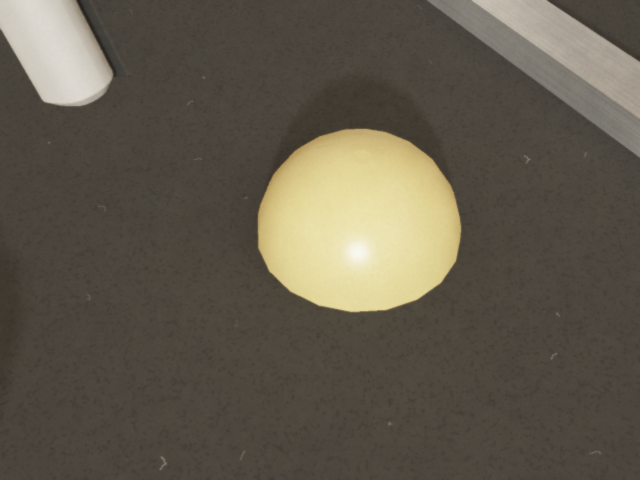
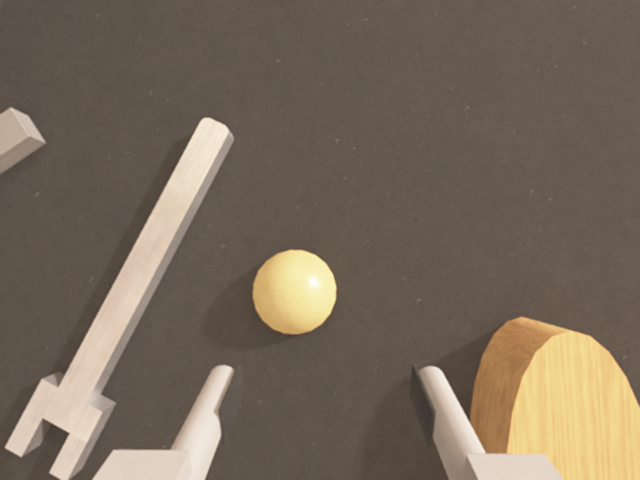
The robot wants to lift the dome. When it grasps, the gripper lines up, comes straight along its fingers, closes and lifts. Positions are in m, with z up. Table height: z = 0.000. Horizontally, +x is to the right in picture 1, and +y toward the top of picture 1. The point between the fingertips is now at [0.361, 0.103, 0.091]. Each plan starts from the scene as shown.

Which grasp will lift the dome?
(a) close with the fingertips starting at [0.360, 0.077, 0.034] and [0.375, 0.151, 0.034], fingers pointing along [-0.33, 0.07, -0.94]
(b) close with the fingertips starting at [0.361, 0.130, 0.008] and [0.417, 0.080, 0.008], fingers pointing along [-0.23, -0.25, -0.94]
(b)
